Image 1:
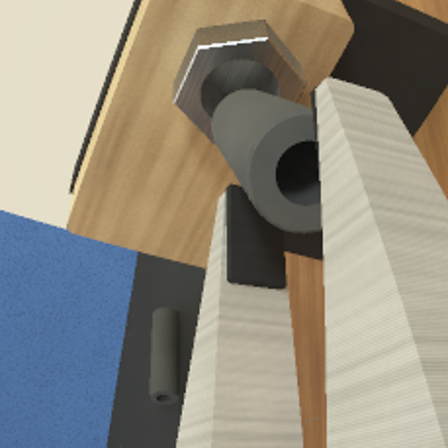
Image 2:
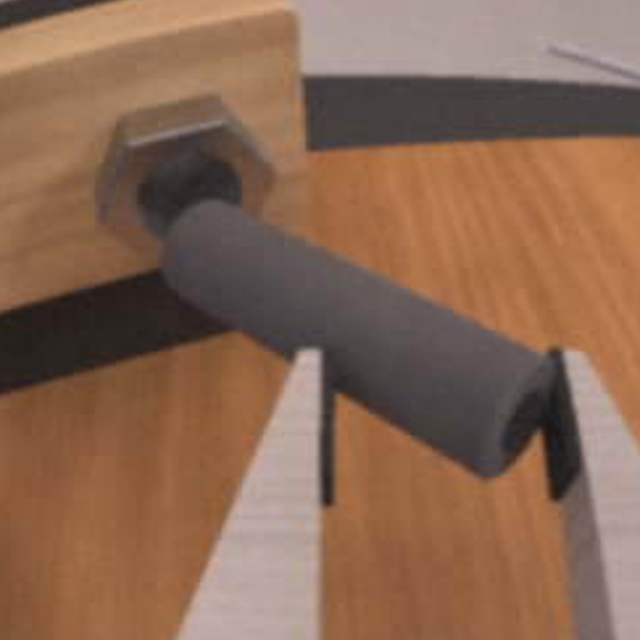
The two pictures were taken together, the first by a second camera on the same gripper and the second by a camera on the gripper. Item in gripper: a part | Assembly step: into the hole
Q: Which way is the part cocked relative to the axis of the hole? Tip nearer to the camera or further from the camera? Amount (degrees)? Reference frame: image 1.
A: further, 29 degrees

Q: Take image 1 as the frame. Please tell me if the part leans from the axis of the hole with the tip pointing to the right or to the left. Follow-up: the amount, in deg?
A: left, 7 degrees
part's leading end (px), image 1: (248, 126)
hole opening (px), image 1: (240, 94)
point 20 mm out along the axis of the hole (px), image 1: (246, 143)
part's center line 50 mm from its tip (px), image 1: (291, 160)
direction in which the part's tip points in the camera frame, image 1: [-0.07, -0.09, 0.99]
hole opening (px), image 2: (189, 199)
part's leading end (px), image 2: (203, 249)
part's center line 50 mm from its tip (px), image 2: (447, 381)
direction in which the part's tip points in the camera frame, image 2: [-0.73, -0.40, 0.56]
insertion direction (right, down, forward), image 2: [-0.33, -0.71, 0.63]
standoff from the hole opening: 12.5 mm
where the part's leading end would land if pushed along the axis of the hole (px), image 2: (188, 205)
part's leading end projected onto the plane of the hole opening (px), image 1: (244, 96)

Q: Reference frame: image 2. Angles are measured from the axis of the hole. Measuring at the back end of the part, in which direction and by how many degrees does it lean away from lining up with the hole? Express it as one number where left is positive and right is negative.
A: -29°

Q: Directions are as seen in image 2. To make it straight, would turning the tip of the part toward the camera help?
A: Yes

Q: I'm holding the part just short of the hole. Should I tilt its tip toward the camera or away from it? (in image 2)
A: Toward the camera.
